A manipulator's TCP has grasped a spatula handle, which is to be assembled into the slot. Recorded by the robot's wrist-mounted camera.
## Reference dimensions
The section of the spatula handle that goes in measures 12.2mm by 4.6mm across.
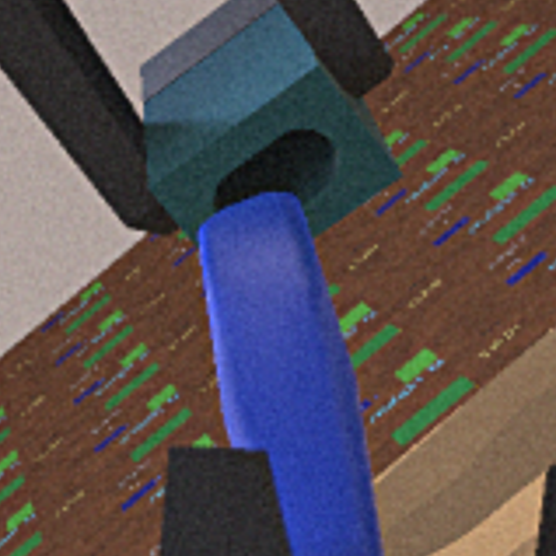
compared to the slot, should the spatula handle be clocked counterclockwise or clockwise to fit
counterclockwise
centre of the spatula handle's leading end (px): [247, 211]
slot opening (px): [275, 182]
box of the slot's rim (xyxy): [213, 129, 338, 234]
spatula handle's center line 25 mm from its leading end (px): [266, 295]
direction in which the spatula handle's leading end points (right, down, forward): [0.01, -0.30, 0.95]
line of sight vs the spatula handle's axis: 20°
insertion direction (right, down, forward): [0.01, -0.30, 0.95]
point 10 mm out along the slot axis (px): [284, 210]
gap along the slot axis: 0.90 cm
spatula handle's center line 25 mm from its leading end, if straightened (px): [266, 295]
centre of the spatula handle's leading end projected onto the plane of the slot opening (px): [241, 186]
